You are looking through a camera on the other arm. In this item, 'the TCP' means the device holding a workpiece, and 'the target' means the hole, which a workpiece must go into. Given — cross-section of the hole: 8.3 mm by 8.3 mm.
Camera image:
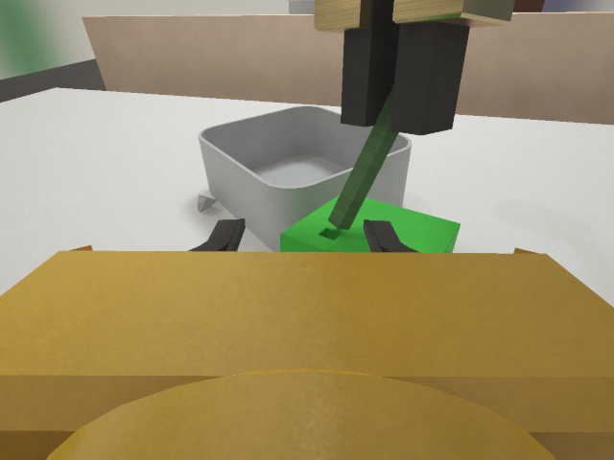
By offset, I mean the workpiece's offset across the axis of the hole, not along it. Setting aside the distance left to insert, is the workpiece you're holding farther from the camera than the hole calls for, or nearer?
Farther

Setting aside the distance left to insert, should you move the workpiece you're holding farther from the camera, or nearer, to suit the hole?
Nearer
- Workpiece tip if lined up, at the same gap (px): (330, 227)
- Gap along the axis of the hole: 3 mm
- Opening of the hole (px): (330, 233)
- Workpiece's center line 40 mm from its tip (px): (378, 144)

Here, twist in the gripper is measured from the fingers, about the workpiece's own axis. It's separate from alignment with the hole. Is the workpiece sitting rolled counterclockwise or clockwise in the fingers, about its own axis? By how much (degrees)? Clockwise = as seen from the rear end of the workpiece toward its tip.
Can't tell exactly from this view: probably between 9.0 degrees clockwise and 19.0 degrees counterclockwise. A closer look or another angle would help.
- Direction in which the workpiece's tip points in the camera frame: [-0.41, 0.87, 0.28]
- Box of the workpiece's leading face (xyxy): [328, 221, 347, 229]
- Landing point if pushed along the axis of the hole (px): (337, 231)

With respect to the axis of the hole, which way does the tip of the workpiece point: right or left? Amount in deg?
Left, 20.4 degrees

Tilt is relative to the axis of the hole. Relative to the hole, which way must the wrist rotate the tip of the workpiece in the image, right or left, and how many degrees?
Right, 20.4 degrees

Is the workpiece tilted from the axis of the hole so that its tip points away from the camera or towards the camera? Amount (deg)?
Towards, 13.3 degrees
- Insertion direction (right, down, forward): [-0.05, 0.88, 0.48]

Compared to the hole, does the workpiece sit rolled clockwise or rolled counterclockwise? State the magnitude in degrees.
Hard to tell from this view: somewhere between 37.0 degrees clockwise and 9.0 degrees clockwise. I'd look again from closer, or from another side.
